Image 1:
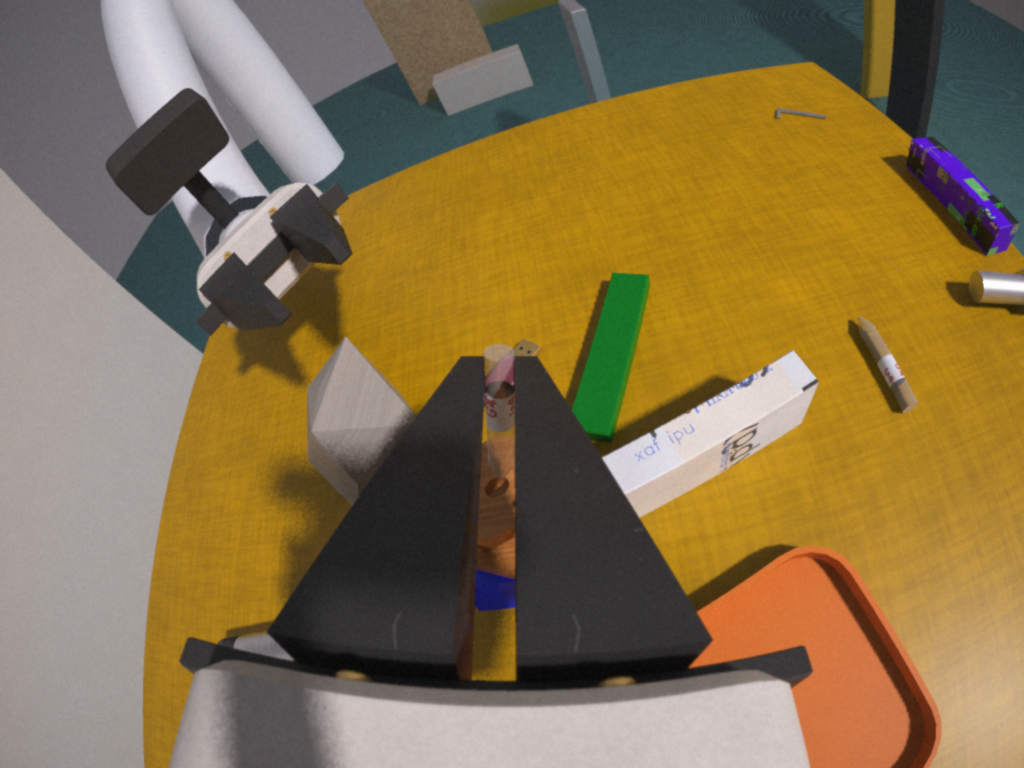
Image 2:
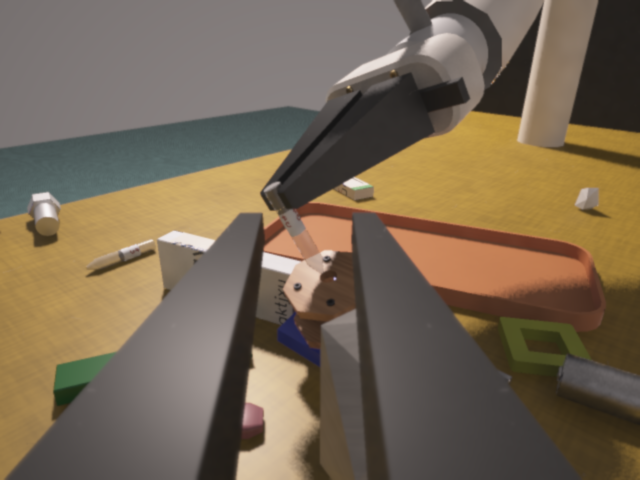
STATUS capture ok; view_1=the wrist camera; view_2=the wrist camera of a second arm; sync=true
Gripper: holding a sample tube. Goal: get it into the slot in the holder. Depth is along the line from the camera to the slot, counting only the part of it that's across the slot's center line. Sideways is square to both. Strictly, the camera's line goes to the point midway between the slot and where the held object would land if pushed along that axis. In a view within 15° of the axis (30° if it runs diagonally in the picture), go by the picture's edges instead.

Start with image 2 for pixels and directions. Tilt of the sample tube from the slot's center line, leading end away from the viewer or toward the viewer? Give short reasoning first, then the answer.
If it were straight, the sample tube would be seen about 48° from end-on
It's seen about 63° from end-on
Its back end leans 63 - 48 = 15° away from the viewer, so its leading end points toward the viewer
Answer: Toward
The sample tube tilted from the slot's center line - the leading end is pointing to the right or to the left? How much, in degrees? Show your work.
Leading end at (321, 272)
50 mm back along its center line: (273, 190)
If it were straight, that would be at (300, 191)
The difference has a component of 25.8 px to the left
At about 2.19 px/mm, that's 25.8 / 2.19 = 11.8 mm
Its back end leans asin(11.8 / 50) = 14° that way, so its leading end points to the right
Answer: 14° right
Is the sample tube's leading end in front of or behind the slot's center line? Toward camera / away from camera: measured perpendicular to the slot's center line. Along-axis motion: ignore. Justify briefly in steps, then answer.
Image 2: leading end at (321, 272), slot at (328, 276)
Image 1: leading end at (501, 478), slot at (496, 486)
Let g be the gap along the axis, d the offset away from image 2's camera, and s the offset to the right in image 2
s ≈ -2.6 mm
In image 2 it looks 2.7 mm out along the axis: 0.74 g + 0.68 d + 0.01 s = 2.7
In image 1 it looks 1.7 mm out along the axis: 0.7 g - 0.65 d - 0.29 s = 1.7
Solving: g = 2.5 mm, d = 1.3 mm
Answer: Behind
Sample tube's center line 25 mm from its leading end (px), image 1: (500, 424)
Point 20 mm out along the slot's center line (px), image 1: (474, 449)
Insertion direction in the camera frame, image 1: [0.34, 0.74, 0.58]
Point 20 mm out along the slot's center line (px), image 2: (320, 247)
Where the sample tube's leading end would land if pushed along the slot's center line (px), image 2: (322, 276)
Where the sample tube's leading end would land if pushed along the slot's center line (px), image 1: (504, 482)
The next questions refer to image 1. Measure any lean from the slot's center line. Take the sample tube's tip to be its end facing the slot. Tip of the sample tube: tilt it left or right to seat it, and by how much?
Right by 18°
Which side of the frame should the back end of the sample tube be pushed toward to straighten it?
Left
